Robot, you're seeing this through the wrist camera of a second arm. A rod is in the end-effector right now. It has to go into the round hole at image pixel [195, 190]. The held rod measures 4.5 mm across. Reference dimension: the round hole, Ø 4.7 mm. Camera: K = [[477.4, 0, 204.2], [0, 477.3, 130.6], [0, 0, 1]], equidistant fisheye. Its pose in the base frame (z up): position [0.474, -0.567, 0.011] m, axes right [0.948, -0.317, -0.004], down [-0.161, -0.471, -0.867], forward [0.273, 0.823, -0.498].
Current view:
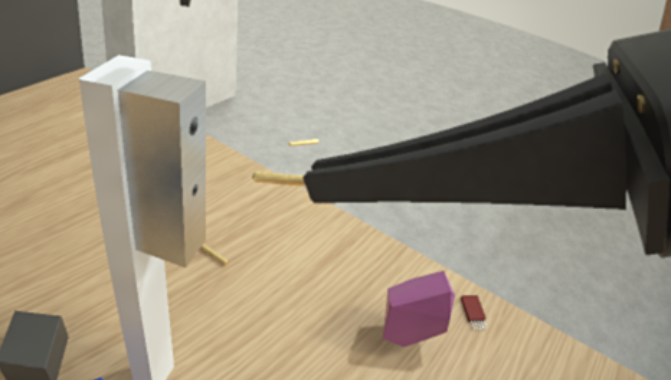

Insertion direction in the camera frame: [-0.90, -0.21, 0.38]
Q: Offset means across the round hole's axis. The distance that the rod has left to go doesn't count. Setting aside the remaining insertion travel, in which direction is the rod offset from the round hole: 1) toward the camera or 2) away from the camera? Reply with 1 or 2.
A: 2
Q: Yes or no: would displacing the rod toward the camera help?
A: Yes
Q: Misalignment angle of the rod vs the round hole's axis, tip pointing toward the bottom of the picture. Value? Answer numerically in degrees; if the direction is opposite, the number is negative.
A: 9.4
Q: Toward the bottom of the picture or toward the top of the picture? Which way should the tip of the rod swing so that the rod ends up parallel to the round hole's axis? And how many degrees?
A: Up, 9.4°
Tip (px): (252, 176)
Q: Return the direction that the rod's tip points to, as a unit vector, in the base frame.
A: [-0.80, 0.59, -0.10]
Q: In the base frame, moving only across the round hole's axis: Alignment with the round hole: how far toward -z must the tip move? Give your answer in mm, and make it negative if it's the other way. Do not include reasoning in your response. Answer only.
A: -9
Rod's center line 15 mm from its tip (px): (288, 179)
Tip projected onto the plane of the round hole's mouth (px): (226, 169)
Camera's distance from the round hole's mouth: 17.3 cm
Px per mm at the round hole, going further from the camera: 1.0
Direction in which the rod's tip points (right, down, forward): [-0.95, -0.06, 0.32]
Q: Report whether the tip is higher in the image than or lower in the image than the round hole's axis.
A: Higher
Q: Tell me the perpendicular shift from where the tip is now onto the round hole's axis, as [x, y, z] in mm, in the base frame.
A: [-20.0, -20.5, 8.9]
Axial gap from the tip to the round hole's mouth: 12 mm
